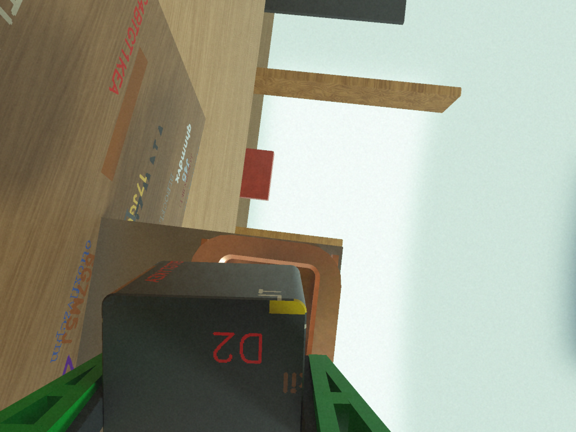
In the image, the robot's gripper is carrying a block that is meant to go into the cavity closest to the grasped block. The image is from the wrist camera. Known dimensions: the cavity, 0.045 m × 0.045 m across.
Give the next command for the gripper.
Swing the block's back end 3° left and 11° up in the image, pivoting on its leading end. Twist it 5° clockwise, as seen from its back end. Move the block 4 mm right and 4 mm down in the image. Then push it straight in.
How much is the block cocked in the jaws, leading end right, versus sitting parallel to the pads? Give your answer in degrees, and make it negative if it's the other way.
0
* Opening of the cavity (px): (263, 311)
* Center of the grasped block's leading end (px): (226, 332)
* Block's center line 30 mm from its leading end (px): (203, 391)
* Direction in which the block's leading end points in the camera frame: [-0.01, -0.09, 1.00]
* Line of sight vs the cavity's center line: 11°
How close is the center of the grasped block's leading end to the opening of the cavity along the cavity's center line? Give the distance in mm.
Can't tell exactly from nearly end-on: roughly 54 to 73 mm. A look from the side would help.
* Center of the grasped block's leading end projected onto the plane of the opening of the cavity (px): (254, 302)
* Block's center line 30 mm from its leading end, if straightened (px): (196, 364)
